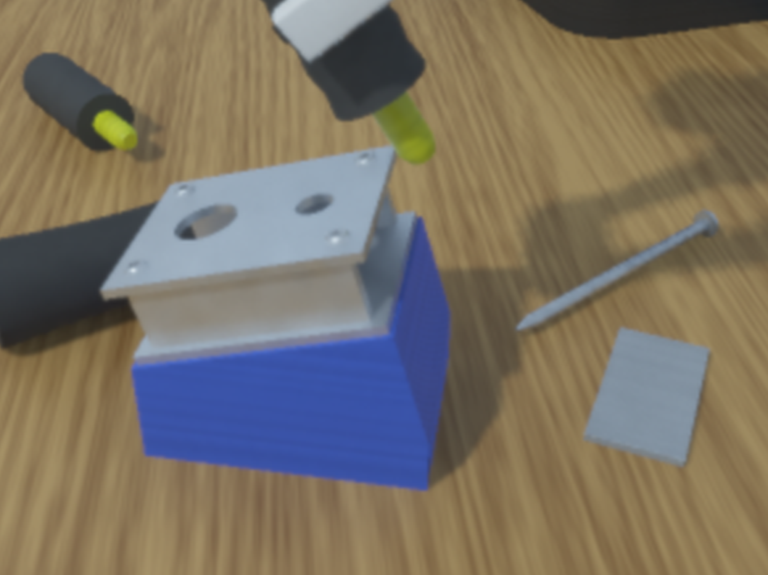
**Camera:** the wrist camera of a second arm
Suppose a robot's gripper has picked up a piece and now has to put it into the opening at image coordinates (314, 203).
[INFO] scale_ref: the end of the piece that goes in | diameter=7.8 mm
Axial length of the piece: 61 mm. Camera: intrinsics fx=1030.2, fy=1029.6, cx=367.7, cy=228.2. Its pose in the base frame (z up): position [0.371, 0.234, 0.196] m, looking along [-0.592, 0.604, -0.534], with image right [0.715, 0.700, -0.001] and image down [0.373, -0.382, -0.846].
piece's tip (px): (423, 156)
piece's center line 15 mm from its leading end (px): (383, 94)
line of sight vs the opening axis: 64°
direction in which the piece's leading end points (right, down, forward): [0.51, 0.74, 0.43]
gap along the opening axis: 4.1 mm
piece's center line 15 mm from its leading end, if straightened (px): (403, 85)
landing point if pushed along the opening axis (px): (428, 175)

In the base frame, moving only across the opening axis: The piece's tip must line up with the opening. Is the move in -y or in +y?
-y

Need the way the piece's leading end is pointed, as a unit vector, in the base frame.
[0.39, 0.33, -0.86]

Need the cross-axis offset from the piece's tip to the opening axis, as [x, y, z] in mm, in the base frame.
[-15.6, -15.8, -6.2]

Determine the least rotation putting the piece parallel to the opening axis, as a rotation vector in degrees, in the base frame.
[-11, 11, -1]

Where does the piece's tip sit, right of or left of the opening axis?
right

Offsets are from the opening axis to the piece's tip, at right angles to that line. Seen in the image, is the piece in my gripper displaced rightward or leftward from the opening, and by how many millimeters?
Rightward, 22.8 mm
